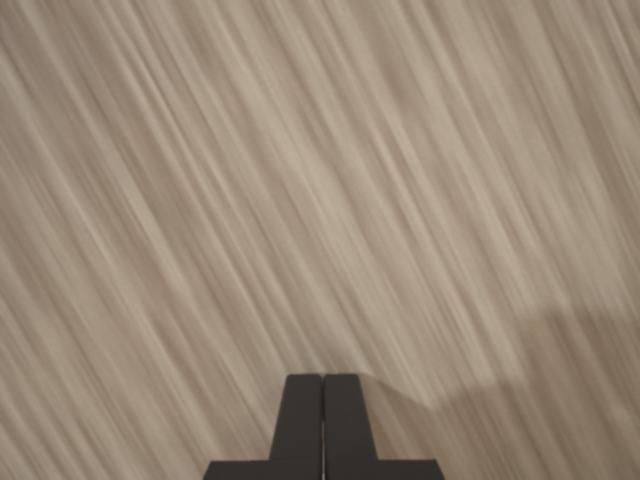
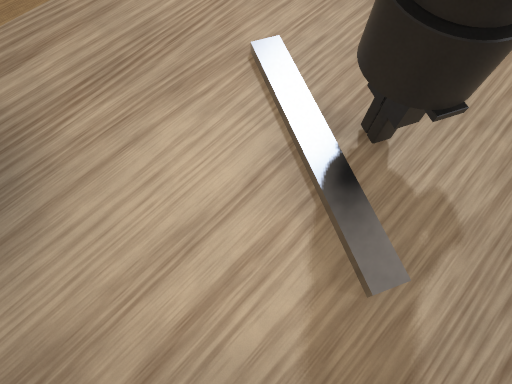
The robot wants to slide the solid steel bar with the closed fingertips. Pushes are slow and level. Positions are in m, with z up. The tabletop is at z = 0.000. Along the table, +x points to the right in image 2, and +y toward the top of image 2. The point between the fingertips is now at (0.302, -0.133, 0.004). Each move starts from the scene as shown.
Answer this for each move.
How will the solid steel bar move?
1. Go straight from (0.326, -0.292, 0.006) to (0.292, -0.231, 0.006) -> It slides along with almost no turn.
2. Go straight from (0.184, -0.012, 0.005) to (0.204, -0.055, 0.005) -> It slides along with almost no turn.
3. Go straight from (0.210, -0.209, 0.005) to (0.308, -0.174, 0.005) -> It slides, and turns counterclockwise by about 30° (seen from above).
